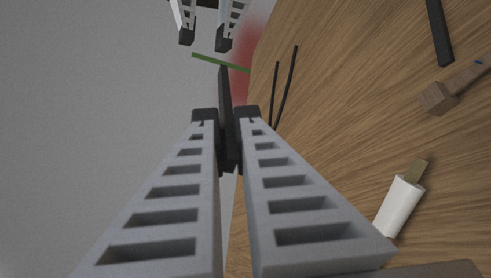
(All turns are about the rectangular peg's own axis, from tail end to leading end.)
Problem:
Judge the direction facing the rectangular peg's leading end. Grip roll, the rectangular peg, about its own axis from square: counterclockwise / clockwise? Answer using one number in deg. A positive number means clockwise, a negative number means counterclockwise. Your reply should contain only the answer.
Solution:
-18.9

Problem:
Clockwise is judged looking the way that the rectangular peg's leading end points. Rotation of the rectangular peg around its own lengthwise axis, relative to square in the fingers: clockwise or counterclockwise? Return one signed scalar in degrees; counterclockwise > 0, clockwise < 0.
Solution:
-18.9
